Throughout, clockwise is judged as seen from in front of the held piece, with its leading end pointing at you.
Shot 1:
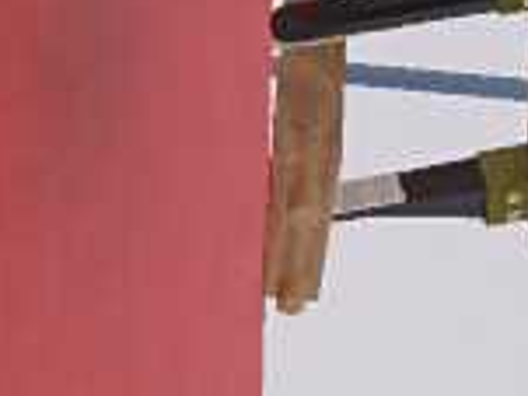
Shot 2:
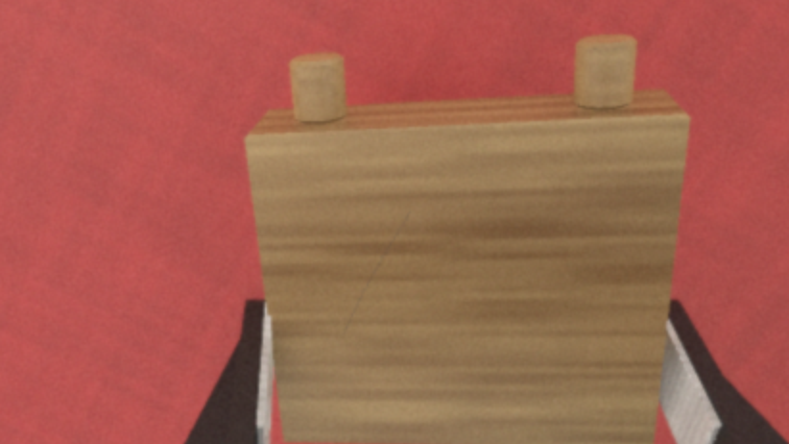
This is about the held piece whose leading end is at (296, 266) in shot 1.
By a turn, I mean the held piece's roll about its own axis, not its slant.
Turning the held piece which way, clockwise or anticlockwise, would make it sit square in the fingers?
anticlockwise
